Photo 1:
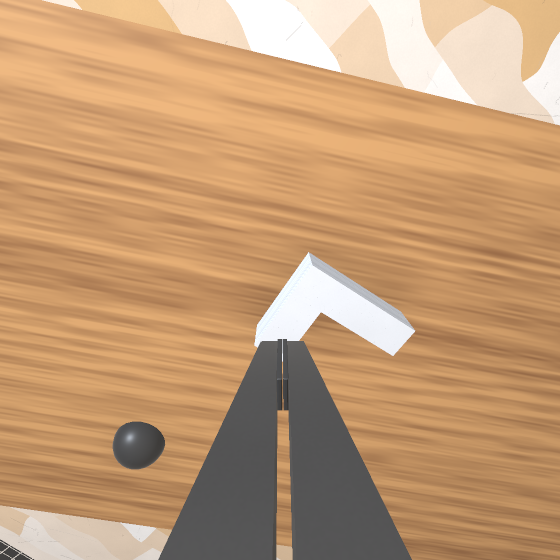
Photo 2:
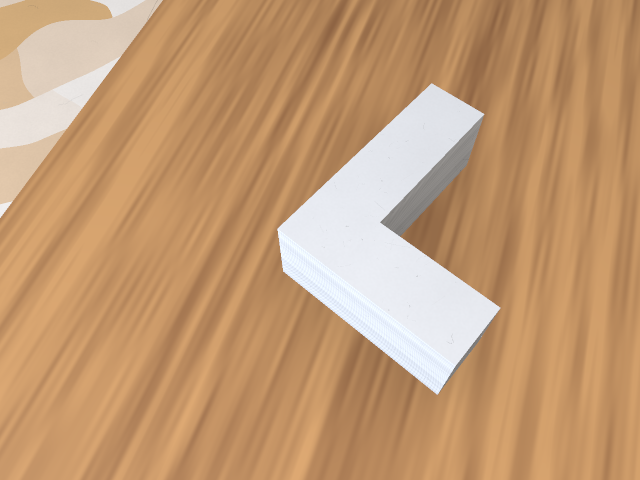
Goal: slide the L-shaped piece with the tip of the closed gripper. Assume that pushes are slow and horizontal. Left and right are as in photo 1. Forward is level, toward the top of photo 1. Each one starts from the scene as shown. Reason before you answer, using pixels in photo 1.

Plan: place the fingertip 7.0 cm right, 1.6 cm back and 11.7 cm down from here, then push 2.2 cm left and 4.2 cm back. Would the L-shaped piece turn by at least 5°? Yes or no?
Center of mass: (327, 309)
Path: (393, 273) to (353, 333)
Looking along the push, its line passes 2.6 cm left of the center of mass.
Pushing on the left turns it clockwise.
Answer: Yes

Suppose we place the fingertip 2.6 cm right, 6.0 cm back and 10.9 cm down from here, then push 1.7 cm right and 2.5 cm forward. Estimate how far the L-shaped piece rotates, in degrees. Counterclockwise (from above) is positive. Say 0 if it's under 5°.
Center of mass: (327, 309)
Path: (322, 341) to (350, 305)
Looking along the push, its line passes 1.0 cm right of the center of mass.
Pushing on the right turns it counterclockwise.
Answer: 22

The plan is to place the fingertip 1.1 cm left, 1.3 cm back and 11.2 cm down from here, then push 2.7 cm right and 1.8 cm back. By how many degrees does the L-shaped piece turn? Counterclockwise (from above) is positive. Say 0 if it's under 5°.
Center of mass: (327, 309)
Path: (263, 270) to (307, 297)
Looking along the push, its line passes 0.1 cm right of the center of mass.
That leaves almost no lever to turn it.
Answer: 0

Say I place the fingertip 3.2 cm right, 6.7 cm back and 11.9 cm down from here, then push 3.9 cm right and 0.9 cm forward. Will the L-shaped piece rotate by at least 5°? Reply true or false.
Center of mass: (327, 309)
Path: (328, 343) to (388, 331)
Looking along the push, its line passes 2.9 cm right of the center of mass.
Pushing on the right turns it counterclockwise.
Answer: true

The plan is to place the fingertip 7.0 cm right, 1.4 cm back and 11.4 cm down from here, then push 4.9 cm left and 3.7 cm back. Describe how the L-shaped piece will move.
Center of mass: (327, 309)
Path: (395, 271) to (312, 325)
Looking along the push, its line passes 0.5 cm left of the center of mass.
Pushing on the left turns it clockwise.
Answer: It slides, and turns clockwise by about 25° (seen from above).
